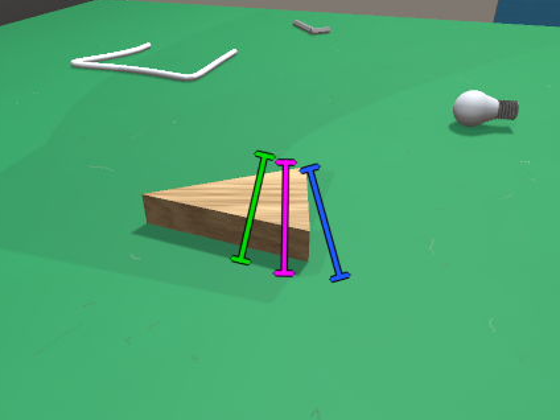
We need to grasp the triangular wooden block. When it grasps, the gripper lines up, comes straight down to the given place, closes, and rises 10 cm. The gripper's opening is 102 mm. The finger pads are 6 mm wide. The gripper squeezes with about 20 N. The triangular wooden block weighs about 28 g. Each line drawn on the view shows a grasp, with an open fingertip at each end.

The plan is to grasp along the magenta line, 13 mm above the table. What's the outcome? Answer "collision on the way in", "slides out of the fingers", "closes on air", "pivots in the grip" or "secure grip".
secure grip
